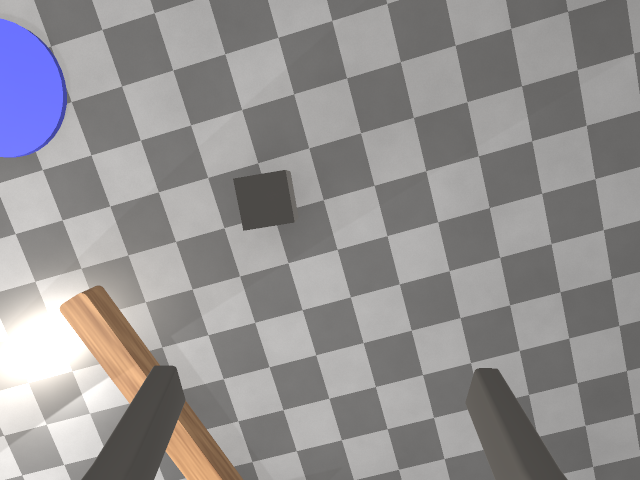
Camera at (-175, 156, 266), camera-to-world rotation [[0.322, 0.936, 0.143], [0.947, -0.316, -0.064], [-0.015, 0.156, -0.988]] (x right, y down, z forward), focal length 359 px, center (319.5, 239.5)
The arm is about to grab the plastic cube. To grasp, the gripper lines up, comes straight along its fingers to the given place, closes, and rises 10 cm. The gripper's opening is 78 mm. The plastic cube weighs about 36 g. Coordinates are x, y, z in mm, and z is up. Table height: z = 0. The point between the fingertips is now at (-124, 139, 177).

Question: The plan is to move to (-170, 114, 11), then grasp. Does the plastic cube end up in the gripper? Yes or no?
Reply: Yes

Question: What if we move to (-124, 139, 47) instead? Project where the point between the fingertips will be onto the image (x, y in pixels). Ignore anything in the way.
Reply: (325, 270)

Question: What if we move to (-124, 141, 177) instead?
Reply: (332, 383)

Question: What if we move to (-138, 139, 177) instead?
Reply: (307, 338)

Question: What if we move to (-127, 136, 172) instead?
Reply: (310, 368)

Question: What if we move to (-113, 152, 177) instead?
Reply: (384, 406)

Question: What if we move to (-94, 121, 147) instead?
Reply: (304, 427)

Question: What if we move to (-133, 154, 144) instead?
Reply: (356, 298)

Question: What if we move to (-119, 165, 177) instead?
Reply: (424, 374)
